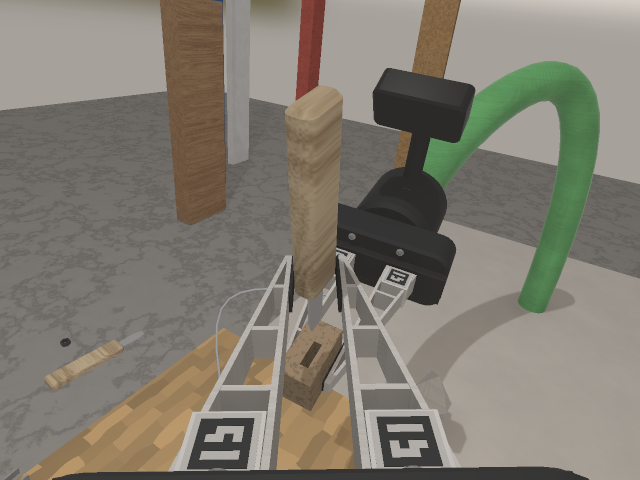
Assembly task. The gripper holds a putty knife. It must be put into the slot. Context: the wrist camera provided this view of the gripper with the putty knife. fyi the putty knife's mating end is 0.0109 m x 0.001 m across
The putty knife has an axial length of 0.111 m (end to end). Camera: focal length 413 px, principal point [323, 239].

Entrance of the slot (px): [311, 354]
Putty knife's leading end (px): [315, 326]
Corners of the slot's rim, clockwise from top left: [314, 341], [322, 344], [308, 368], [299, 364]
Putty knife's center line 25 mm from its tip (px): [315, 291]
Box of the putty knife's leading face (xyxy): [311, 320, 319, 331]
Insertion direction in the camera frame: [-0.01, 0.73, 0.69]
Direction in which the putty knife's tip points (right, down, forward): [-0.01, 0.73, 0.69]
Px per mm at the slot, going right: 2.0
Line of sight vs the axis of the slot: 31 degrees
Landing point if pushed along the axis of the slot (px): [315, 347]
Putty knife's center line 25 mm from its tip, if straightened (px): [315, 291]
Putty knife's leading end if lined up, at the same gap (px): [310, 332]
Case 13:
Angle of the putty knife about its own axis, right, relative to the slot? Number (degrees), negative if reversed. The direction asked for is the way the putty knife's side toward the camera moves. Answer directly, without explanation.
-3
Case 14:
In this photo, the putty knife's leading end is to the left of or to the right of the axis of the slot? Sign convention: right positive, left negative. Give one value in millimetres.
2.2
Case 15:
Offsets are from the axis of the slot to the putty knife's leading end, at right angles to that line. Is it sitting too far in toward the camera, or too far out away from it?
Too far out away from it
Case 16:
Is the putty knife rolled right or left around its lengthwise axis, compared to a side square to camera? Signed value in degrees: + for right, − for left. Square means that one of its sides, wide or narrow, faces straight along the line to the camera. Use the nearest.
-31
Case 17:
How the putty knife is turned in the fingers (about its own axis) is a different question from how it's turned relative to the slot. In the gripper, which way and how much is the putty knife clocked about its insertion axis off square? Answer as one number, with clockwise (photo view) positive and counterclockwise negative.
31°
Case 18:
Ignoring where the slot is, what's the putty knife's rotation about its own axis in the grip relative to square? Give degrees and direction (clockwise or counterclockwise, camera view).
31° clockwise
